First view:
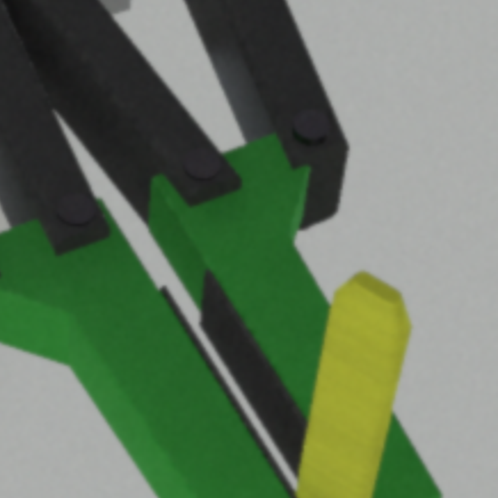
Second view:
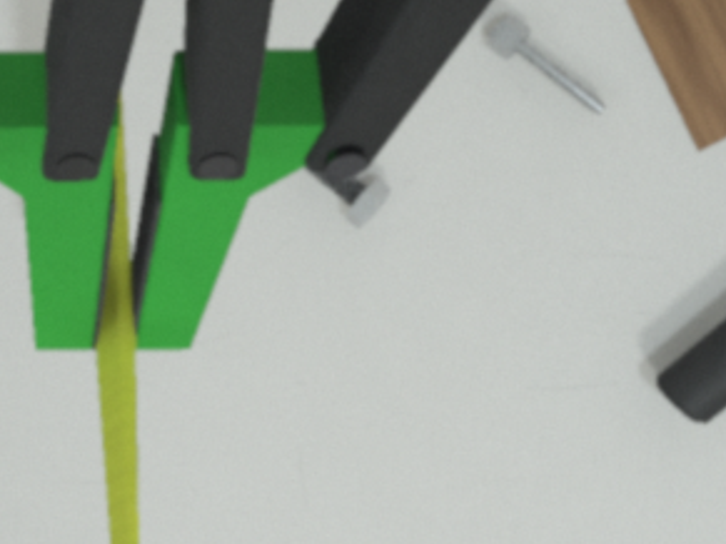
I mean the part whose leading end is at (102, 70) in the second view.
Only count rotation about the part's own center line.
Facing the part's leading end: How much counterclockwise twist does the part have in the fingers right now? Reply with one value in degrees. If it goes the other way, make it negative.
28.0
